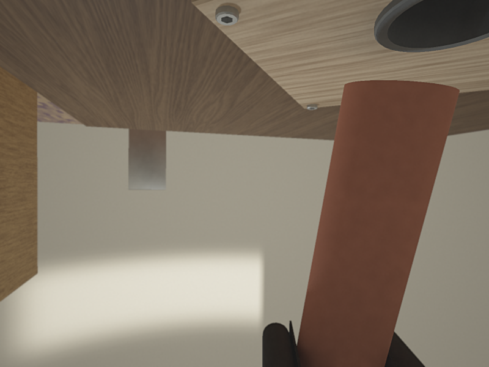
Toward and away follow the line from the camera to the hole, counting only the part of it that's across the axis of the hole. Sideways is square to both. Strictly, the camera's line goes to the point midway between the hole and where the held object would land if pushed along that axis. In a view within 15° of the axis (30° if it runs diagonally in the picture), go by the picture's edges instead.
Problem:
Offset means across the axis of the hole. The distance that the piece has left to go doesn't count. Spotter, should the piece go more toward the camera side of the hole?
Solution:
Yes

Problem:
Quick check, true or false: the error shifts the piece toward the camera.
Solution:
False

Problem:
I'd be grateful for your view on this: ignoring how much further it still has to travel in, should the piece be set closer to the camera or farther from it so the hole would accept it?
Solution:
closer

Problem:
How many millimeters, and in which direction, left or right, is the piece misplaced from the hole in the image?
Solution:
10.7 mm, left

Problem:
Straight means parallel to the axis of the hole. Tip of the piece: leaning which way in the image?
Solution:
Right

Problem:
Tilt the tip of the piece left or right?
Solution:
Left

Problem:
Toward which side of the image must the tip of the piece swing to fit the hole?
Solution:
Left

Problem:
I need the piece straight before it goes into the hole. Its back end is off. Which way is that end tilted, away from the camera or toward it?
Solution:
Away from the camera.
